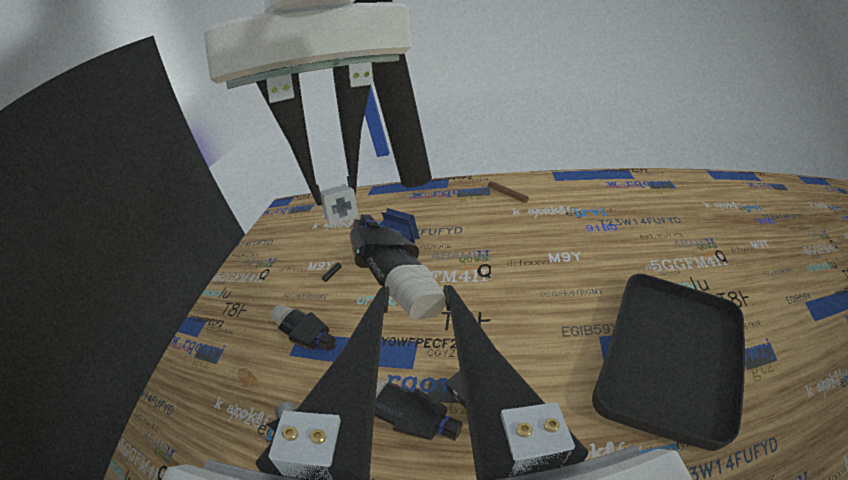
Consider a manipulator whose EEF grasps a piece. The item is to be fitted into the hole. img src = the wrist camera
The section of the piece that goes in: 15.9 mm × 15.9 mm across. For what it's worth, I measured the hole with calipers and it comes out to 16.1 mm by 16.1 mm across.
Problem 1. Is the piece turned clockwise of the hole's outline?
Yes.

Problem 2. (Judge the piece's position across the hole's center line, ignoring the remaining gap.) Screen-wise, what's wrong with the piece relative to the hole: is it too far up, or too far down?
It's too far down on the screen.

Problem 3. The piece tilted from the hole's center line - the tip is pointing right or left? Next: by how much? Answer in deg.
right, 1.9°

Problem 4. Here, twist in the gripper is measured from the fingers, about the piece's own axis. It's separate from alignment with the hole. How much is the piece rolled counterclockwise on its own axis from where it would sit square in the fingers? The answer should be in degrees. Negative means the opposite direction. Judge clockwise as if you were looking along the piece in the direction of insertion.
-16.8

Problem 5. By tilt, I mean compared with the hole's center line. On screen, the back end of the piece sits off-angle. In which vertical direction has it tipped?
Down
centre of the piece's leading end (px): [363, 224]
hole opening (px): [341, 207]
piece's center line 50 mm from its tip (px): [389, 257]
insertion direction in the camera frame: [-0.49, -0.35, 0.80]
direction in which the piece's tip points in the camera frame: [-0.46, -0.45, 0.76]
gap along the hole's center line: 26.4 mm
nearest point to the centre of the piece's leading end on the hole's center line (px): [351, 216]
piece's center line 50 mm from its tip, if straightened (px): [391, 249]
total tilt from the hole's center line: 6.6°
